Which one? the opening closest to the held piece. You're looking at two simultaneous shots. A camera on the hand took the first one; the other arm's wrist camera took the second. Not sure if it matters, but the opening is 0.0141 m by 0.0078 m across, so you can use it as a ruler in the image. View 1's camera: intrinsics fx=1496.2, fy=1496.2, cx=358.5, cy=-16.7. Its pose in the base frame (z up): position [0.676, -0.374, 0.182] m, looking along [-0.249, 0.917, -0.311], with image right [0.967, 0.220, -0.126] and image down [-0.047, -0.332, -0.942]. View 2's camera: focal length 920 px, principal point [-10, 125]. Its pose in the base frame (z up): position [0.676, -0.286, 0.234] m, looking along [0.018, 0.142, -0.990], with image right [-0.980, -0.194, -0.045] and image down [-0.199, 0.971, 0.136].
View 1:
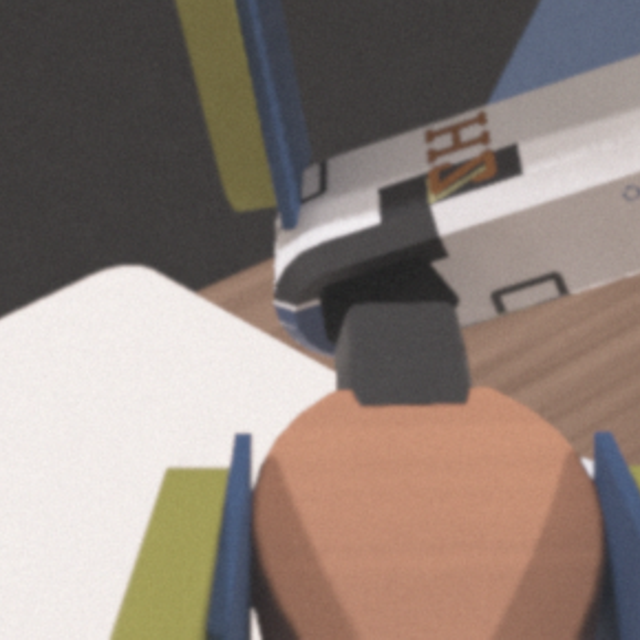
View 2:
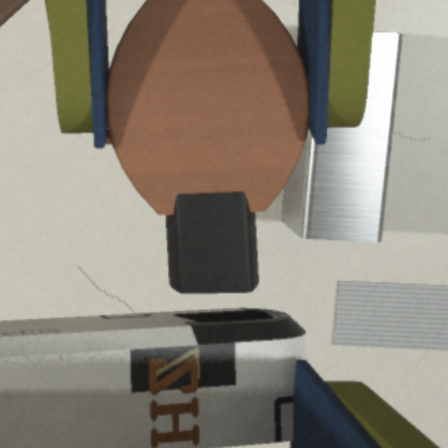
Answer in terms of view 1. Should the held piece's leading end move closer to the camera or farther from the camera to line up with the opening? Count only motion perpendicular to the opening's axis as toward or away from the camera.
Closer
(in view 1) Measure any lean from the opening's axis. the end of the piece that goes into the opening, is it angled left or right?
left
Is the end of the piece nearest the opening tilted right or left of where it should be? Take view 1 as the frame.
left
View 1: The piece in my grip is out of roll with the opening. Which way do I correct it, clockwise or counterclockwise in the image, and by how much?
Counterclockwise, by 22.2°.
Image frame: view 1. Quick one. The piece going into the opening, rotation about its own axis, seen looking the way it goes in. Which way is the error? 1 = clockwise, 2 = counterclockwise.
1
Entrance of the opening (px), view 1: [383, 300]
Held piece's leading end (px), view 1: [400, 329]
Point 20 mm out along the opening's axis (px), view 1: [391, 449]
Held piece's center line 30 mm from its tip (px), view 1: [428, 576]
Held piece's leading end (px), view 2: [214, 289]
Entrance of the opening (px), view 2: [226, 316]
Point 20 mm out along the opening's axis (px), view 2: [223, 176]
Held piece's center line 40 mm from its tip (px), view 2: [199, 13]
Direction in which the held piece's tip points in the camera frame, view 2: [0.05, 1.00, -0.01]
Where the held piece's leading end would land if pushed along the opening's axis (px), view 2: [215, 315]
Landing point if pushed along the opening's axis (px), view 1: [399, 304]
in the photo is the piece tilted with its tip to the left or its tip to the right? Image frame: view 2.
right
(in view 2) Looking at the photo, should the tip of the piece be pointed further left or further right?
It should be pointed further left.
